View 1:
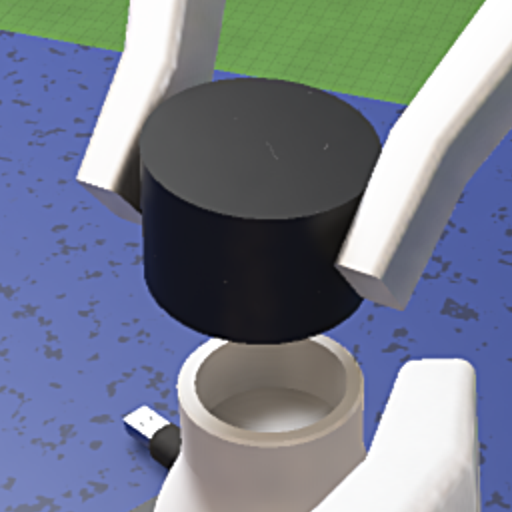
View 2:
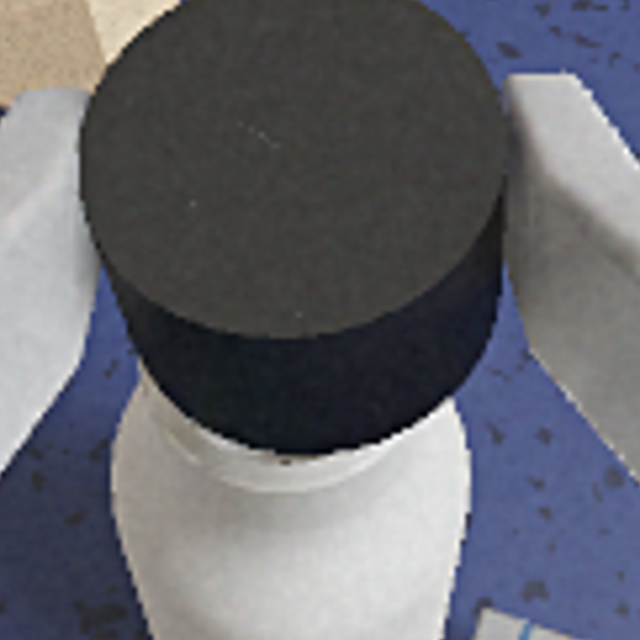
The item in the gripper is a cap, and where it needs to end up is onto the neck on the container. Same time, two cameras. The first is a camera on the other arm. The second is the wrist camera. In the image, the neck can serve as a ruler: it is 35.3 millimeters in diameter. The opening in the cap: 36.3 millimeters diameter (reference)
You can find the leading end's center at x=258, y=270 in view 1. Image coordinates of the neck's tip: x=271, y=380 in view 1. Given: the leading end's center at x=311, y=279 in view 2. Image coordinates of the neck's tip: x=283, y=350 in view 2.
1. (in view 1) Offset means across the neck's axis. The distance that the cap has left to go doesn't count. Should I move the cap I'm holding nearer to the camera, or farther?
I should move it nearer.
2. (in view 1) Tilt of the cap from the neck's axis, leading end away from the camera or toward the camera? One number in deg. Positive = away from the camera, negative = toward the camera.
3
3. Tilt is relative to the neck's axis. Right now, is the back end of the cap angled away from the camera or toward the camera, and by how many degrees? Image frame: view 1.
Toward the camera, 3 degrees
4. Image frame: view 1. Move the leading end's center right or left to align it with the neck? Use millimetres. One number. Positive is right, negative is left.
1.8
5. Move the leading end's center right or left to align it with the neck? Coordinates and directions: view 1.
Right
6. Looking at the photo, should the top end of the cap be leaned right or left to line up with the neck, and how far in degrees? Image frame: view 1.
Left, 3°
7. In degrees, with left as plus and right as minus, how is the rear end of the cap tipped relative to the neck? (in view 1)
-3°
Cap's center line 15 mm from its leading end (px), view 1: x=260, y=204
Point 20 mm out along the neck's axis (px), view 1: x=269, y=298
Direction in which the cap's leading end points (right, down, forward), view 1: [-0.13, 0.70, 0.70]
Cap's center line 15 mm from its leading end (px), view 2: x=300, y=209
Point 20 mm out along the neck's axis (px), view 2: x=279, y=274
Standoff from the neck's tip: 23.4 mm
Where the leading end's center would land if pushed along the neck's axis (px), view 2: x=313, y=367
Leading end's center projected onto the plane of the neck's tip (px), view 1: x=261, y=367
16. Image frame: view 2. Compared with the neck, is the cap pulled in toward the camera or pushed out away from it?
Pulled in
